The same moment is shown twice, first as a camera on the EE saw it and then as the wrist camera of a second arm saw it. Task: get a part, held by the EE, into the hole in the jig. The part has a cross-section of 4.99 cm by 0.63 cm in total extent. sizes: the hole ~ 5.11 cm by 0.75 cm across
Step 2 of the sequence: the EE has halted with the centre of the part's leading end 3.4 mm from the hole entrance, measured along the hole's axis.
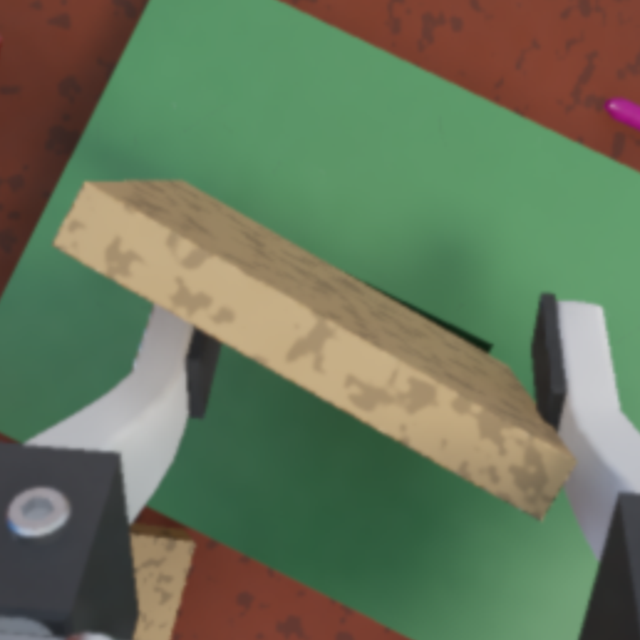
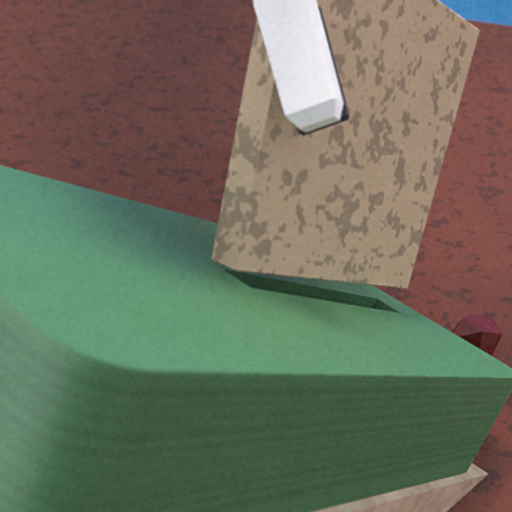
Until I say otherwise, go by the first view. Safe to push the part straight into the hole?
No. Tilt the part's rear end 10 degrees toward the top of the picture, pivoting on its leading end. Turn it 4 degrees counterclockwise, as seen from its rear end. Move the part 3 mm left and 1 mm toward the top of the picture. Then guide it straight in.
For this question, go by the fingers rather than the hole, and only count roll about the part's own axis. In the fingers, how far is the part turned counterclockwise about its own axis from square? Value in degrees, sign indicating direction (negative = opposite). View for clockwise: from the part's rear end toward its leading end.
-26
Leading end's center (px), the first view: (334, 294)
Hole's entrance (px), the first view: (312, 287)
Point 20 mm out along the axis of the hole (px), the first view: (304, 273)
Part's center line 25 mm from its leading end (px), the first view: (327, 317)
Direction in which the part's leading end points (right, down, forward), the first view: [0.03, -0.12, 0.99]
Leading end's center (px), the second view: (322, 276)
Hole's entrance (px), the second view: (324, 294)
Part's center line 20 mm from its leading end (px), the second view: (347, 170)
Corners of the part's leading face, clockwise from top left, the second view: (211, 260), (385, 280), (407, 288), (235, 271)
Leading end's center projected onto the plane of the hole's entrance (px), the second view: (315, 292)
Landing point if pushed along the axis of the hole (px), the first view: (335, 296)
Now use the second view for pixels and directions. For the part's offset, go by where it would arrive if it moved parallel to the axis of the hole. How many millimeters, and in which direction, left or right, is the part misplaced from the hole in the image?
2 mm, left
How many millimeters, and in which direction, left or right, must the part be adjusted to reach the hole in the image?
2 mm, right
